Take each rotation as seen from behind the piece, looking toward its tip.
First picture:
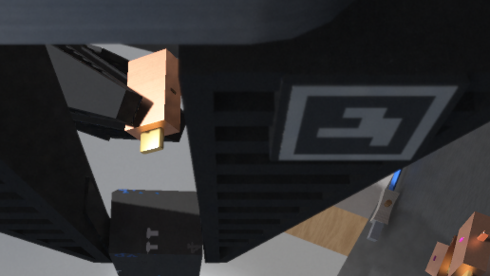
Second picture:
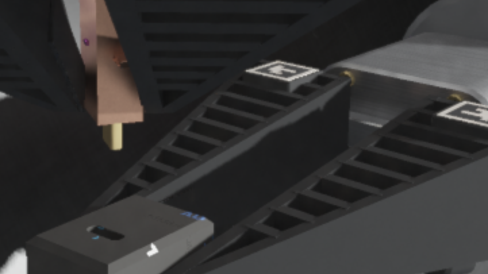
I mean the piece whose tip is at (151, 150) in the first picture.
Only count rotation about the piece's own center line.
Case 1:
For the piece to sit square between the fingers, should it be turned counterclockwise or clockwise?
Clockwise
